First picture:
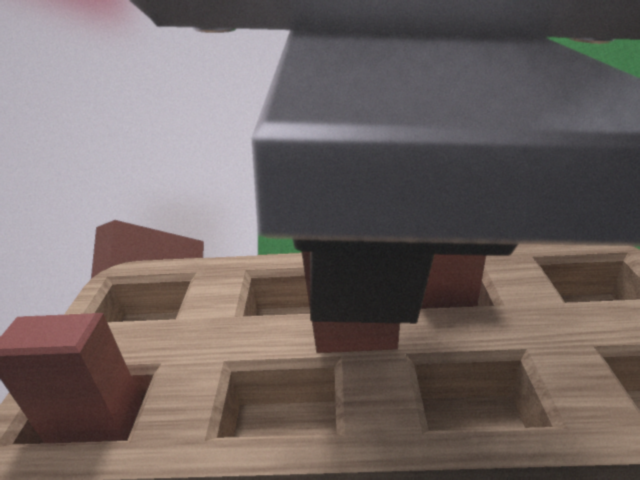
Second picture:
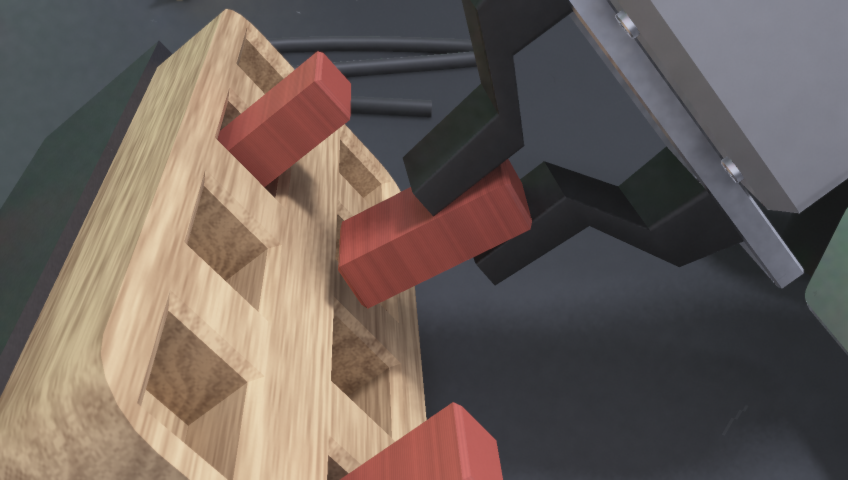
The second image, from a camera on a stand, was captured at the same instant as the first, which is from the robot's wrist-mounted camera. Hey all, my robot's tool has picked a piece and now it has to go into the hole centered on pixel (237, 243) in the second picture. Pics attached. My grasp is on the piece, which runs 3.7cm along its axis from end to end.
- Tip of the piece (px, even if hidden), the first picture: (355, 333)
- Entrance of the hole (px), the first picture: (288, 289)
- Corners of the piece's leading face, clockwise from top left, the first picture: (320, 319), (388, 316), (393, 348), (320, 351)
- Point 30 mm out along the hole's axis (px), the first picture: (277, 196)
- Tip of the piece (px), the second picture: (350, 266)
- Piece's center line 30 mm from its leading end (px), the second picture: (486, 198)
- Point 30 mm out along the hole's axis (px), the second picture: (367, 142)
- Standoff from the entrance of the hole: 6 mm
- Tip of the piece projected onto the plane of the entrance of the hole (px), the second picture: (329, 282)
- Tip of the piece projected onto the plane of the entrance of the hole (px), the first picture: (355, 350)
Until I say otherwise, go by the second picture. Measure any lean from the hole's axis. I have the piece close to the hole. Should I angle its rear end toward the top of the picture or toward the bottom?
Top
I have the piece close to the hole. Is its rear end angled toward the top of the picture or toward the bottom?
Bottom
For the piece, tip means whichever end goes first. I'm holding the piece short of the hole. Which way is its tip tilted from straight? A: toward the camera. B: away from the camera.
A
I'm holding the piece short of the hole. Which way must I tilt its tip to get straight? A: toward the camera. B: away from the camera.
B
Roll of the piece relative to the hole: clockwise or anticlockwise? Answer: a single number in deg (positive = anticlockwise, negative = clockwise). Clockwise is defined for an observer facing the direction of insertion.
0.0
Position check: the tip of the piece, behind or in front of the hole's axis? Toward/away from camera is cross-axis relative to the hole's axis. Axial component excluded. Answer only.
Behind
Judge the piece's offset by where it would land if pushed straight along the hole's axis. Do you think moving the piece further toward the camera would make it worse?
No
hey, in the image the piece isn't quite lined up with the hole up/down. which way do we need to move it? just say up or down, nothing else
up
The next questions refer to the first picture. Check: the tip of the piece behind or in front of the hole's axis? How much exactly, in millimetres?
In front, 25 mm
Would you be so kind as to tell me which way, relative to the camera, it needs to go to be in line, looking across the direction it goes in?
Away from the camera
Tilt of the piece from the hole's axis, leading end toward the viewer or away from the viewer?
Away
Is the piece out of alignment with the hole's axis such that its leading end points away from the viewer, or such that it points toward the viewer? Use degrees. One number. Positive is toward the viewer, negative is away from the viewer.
-10.3
